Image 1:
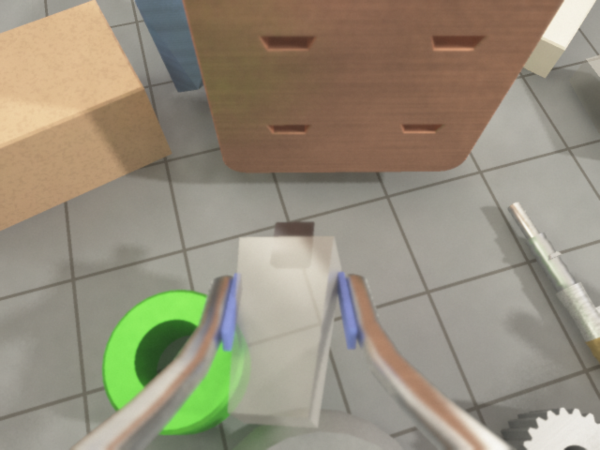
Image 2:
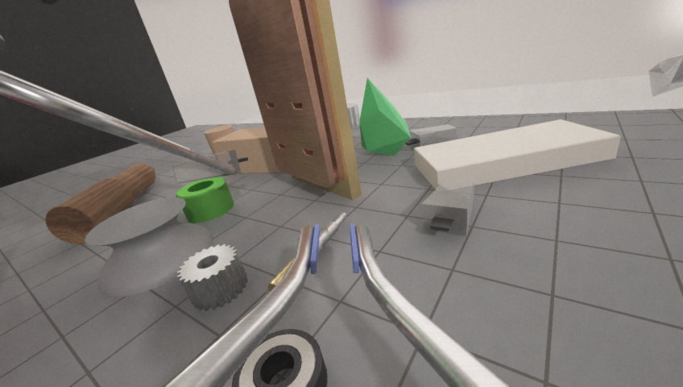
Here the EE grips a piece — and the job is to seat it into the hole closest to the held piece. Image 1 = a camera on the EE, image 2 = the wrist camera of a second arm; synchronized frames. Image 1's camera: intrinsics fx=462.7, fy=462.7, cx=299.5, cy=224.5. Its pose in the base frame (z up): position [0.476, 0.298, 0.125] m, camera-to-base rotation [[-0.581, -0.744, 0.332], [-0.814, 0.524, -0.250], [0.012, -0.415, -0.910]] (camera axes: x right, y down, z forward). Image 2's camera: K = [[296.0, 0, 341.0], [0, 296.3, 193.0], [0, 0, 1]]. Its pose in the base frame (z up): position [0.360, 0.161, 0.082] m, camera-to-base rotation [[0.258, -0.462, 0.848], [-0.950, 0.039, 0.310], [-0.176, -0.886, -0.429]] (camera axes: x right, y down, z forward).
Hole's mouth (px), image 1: (289, 129)
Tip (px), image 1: (295, 224)
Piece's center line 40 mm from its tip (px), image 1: (274, 418)
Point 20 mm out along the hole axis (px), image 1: (289, 202)
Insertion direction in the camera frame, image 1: [-0.02, -0.91, 0.42]
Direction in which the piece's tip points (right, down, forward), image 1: [0.09, -0.85, 0.52]
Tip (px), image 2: (246, 159)
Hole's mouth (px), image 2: (281, 146)
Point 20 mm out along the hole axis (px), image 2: (254, 156)
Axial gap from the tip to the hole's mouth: 25.8 mm
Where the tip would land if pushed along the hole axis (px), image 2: (282, 145)
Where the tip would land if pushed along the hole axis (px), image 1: (294, 127)

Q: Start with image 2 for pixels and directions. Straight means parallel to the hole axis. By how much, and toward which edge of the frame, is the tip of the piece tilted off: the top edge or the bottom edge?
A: 8° toward the bottom edge

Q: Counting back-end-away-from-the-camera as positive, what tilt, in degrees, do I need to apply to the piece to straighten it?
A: -4 degrees

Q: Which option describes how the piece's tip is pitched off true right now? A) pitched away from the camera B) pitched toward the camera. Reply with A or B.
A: B

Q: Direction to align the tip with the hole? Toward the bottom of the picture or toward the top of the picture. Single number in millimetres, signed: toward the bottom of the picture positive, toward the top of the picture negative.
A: 0.4

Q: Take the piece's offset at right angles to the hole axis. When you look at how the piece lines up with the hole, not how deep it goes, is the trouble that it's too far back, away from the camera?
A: No

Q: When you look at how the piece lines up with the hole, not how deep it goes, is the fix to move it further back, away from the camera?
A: Yes

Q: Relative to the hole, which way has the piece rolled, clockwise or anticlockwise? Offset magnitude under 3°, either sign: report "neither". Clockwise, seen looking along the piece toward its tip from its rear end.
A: Anticlockwise
